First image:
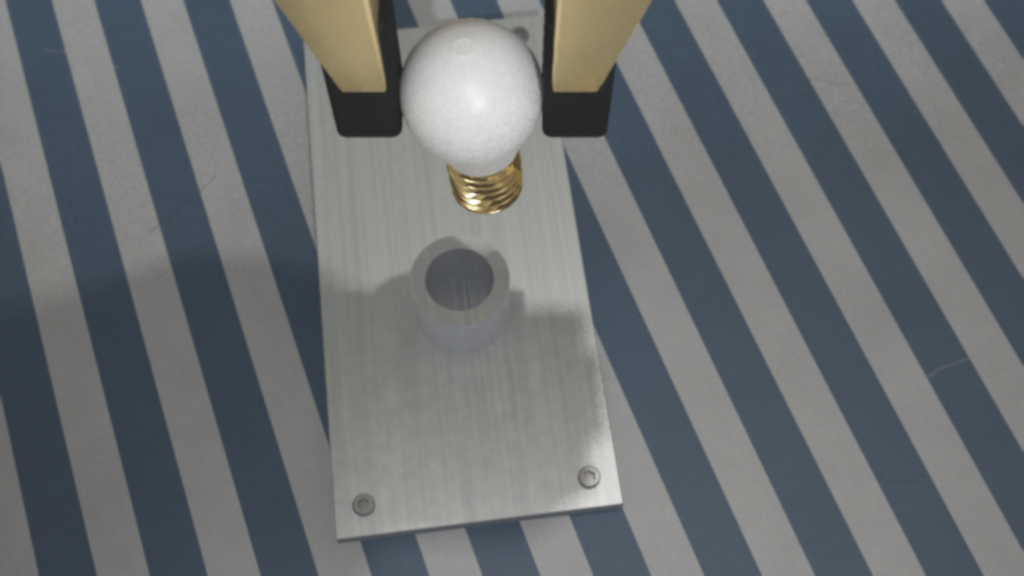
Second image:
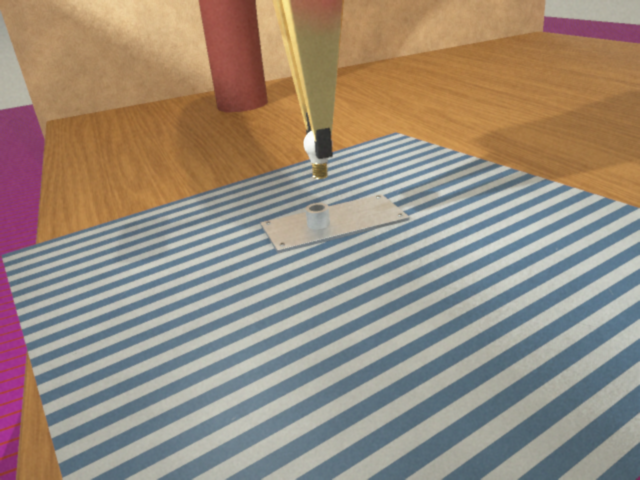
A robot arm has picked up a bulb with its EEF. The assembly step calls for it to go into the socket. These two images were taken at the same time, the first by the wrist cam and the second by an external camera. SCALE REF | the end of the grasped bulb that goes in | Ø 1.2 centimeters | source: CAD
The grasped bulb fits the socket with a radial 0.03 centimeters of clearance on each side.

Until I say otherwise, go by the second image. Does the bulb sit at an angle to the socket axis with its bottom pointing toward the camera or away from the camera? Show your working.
Bottom at (320, 176)
10 mm back along its center line: (319, 164)
If it were straight, that would be at (319, 164)
The difference has a component of 0.4 px away from the camera
At about 0.47 px/mm, that's 0.4 / 0.47 = 0.9 mm
Its top leans asin(0.9 / 10) = 5° that way, so its bottom points toward the camera
Final answer: Toward

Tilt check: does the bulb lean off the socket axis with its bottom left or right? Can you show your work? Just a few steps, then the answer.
Bottom at (320, 176)
10 mm back along its center line: (319, 164)
If it were straight, that would be at (319, 164)
The difference has a component of 0.5 px right
At about 1.33 px/mm, that's 0.5 / 1.33 = 0.4 mm
Its top leans asin(0.4 / 10) = 2° that way, so its bottom points left
Final answer: Left

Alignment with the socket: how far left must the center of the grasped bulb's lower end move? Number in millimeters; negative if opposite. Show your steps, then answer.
Bottom at (320, 176), socket at (317, 207)
Gap along the axis ≈ 27.7 mm
Pushed straight in, it lands at (323, 209)
Its miss has a component of 6.3 px right
Scale that way ≈ 1.27 px/mm
Offset = 6.3 / 1.27 = 5.0 mm
Final answer: 5.0

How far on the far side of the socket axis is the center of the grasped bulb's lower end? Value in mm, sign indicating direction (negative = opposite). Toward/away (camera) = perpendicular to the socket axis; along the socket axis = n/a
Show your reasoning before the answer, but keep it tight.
The second image: bottom at (320, 176), socket at (317, 207)
The first image: bottom at (487, 185), socket at (459, 279)
Let g be the gap along the axis, d the offset away from the second image's camera, and s the offset to the right in the second image
s ≈ 5.0 mm
In the second image it looks 23.1 mm out along the axis: 0.91 g + 0.42 d = 23.1
In the first image it looks 6.0 mm across the axis (right is positive): -0.96 d + 0.27 s = 6.0
Solving: g = 27.6 mm, d = -4.8 mm
Final answer: -4.8

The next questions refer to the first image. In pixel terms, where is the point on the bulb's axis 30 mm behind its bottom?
(468, 72)

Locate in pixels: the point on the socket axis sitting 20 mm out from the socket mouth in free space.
(454, 229)

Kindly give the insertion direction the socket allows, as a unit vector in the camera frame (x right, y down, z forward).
[0.00, 0.42, 0.91]

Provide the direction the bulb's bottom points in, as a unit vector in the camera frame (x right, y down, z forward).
[0.08, 0.46, 0.88]

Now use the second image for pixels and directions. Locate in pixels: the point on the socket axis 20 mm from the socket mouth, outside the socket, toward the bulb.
(314, 184)

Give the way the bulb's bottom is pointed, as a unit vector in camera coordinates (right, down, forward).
[0.06, 0.92, 0.40]

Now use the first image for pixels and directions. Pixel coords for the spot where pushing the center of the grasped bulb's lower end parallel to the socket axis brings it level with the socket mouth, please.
(490, 259)
